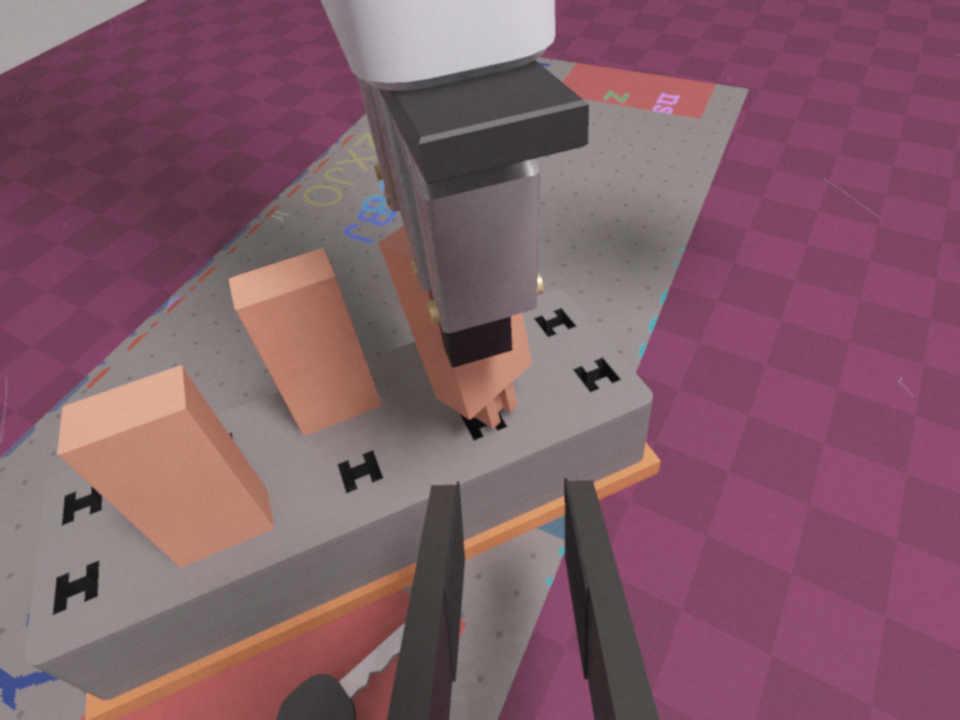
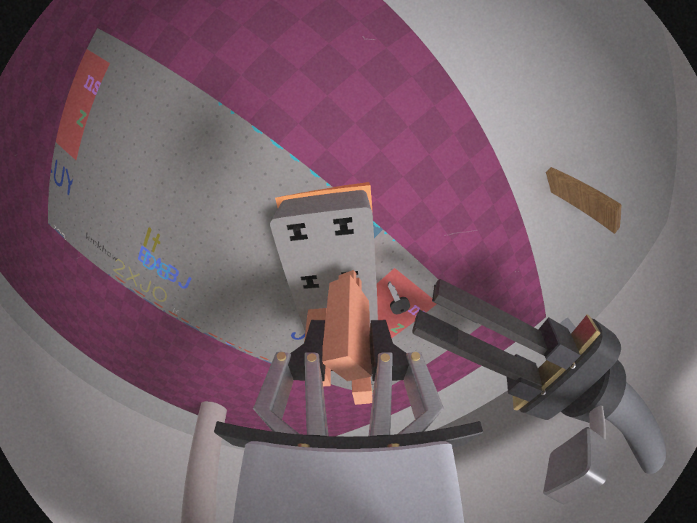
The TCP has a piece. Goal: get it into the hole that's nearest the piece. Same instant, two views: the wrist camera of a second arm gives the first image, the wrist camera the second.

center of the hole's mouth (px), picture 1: (483, 420)
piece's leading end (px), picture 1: (492, 409)
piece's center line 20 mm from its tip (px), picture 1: (480, 365)
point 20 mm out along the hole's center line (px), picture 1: (476, 379)
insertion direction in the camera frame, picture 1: [0.11, 0.69, 0.72]
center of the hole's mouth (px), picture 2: (350, 278)
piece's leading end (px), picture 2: (350, 277)
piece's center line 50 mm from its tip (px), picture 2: (348, 339)
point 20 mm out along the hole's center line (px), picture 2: (351, 297)
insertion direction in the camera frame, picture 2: [-0.03, -0.58, 0.82]
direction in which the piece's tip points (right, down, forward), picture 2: [0.02, -0.64, 0.77]
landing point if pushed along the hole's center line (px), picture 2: (350, 274)
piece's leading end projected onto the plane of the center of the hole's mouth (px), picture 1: (493, 416)
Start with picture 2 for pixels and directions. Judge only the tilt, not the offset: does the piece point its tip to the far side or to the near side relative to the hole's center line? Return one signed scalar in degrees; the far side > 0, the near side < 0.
-4
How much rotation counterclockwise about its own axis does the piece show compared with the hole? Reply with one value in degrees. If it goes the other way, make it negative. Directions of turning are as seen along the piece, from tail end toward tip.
22
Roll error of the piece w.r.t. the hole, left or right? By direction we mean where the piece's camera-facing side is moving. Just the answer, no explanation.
left
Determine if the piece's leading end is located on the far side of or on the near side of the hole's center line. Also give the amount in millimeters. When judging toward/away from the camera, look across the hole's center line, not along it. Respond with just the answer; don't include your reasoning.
near side, 4 mm
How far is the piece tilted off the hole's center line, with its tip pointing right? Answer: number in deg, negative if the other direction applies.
3
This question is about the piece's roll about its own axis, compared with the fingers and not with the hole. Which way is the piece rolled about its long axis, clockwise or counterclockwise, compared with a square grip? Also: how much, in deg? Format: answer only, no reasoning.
counterclockwise, 28°
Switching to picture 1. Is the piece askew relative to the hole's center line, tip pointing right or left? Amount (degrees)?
right, 5°
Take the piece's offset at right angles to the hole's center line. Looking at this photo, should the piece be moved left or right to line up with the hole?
It should be moved left.
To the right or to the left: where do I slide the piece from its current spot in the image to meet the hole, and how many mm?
To the left, 3 mm
